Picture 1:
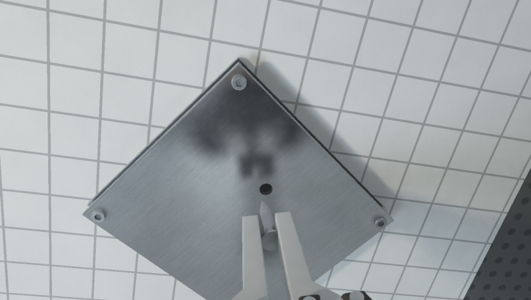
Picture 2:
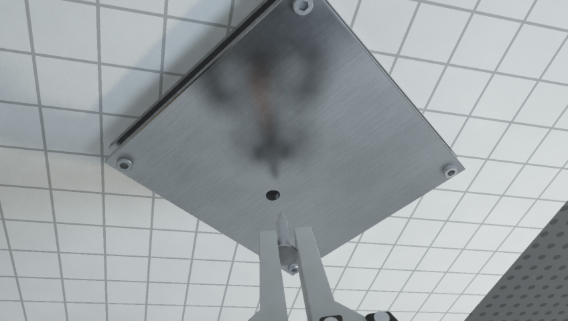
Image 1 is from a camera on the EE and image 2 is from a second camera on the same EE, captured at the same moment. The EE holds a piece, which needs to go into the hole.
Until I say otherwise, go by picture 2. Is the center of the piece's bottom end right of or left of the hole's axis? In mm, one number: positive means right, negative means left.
2.6

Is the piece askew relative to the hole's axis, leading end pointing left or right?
right

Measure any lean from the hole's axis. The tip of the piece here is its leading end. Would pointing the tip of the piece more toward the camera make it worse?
No

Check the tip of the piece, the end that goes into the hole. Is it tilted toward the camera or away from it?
Away from it

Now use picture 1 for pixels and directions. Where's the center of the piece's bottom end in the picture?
[262, 200]

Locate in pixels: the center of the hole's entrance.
[266, 189]

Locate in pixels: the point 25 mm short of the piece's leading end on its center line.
[272, 239]

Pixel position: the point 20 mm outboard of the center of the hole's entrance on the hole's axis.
[270, 212]

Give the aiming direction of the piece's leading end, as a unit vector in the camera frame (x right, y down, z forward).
[-0.17, -0.52, 0.84]

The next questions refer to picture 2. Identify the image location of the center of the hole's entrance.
[272, 195]

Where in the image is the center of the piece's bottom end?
[281, 210]

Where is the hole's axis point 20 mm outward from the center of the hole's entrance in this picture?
[277, 229]

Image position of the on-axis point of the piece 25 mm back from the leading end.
[284, 253]

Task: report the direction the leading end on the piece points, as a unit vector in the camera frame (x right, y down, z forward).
[-0.05, -0.55, 0.83]

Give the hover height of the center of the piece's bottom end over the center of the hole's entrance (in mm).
9.7 mm

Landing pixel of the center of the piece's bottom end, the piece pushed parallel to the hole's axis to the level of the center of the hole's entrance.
[278, 194]

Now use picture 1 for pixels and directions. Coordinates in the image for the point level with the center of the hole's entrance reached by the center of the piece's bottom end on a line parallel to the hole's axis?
[260, 189]
